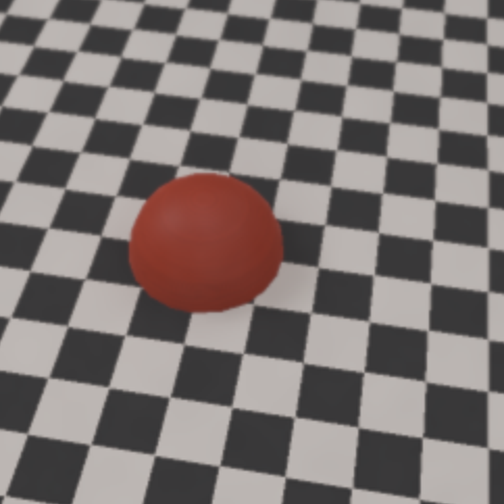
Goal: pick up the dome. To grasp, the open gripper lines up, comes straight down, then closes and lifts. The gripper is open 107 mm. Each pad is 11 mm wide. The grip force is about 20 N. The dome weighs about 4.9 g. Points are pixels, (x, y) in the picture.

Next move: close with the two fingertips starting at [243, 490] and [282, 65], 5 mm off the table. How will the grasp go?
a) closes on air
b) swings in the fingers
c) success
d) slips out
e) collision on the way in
d
